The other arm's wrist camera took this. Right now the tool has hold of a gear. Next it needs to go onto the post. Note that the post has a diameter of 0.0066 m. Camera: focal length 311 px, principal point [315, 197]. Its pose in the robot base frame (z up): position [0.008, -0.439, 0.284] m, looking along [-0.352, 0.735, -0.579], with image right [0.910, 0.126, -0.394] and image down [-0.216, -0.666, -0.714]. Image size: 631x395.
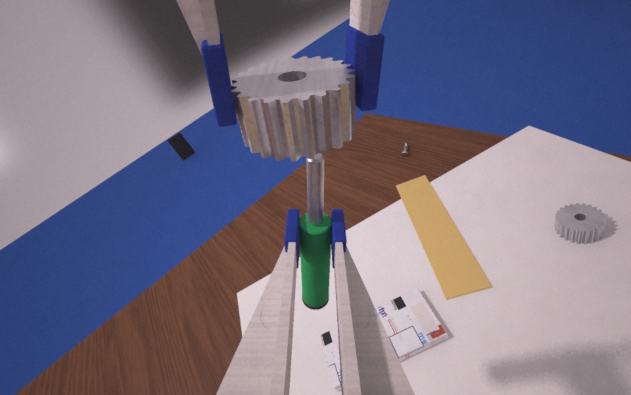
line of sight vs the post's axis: 58.1 degrees

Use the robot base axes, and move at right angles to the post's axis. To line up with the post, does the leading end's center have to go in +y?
yes
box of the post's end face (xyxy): [308, 152, 322, 159]

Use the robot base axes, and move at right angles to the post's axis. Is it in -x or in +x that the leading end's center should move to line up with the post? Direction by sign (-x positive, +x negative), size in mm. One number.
-3.7
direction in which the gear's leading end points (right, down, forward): [0.09, 0.76, 0.65]

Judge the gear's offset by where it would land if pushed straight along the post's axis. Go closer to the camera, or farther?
Farther.

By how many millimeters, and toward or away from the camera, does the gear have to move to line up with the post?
6.4 mm away from the camera.
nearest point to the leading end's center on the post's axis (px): [315, 120]

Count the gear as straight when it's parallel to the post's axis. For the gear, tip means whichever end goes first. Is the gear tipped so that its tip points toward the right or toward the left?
Its tip points toward the right.

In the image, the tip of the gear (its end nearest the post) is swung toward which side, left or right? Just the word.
right
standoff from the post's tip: 13.5 mm

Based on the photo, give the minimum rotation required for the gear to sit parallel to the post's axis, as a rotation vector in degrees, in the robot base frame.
[-1, 5, 0]
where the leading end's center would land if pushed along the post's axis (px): [300, 165]
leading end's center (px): [299, 129]
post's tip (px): [315, 155]

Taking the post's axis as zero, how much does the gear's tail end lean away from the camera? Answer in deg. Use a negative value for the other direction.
-0.8

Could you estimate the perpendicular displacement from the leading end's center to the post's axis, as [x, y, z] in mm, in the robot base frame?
[3.7, 7.1, -1.9]

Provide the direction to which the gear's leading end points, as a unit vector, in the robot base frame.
[-0.31, -0.02, -0.95]
